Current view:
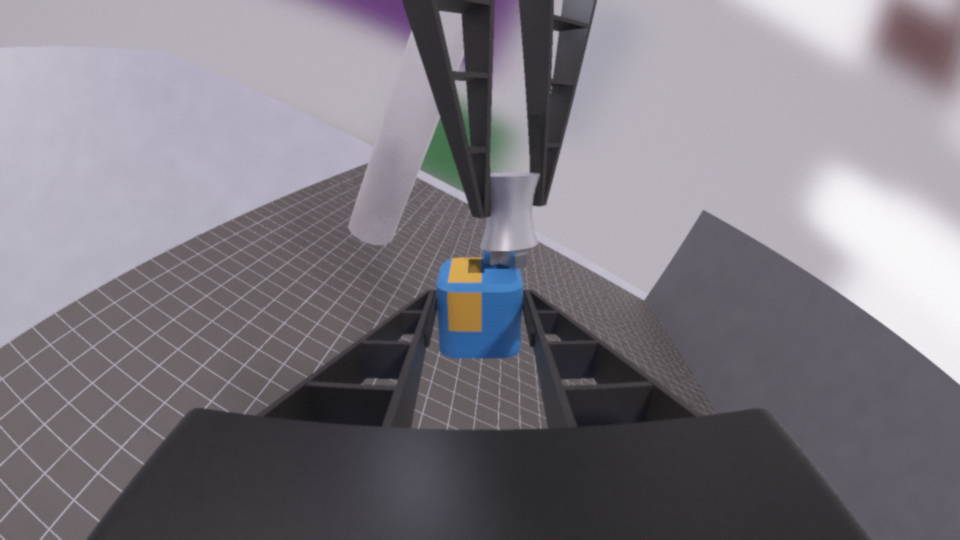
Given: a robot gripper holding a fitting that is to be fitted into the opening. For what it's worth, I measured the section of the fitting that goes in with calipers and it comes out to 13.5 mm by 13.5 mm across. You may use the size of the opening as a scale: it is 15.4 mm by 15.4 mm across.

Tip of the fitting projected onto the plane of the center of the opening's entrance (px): (509,265)
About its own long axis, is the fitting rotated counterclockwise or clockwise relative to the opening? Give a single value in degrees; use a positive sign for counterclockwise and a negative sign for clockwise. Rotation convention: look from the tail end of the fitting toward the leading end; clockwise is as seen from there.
-55
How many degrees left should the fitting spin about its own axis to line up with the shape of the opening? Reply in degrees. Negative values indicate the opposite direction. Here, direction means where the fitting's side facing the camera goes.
-55
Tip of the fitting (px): (509,263)
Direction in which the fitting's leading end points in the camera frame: [0.00, 0.96, 0.29]
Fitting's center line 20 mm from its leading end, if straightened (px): (510,211)
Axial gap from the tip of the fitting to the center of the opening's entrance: 0.7 mm
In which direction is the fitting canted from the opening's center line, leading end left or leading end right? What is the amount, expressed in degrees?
0°
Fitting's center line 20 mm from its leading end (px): (510,210)
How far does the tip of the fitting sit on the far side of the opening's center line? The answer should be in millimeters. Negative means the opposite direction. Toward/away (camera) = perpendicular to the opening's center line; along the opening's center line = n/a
0.5
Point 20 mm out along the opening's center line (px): (489,213)
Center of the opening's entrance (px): (488,265)
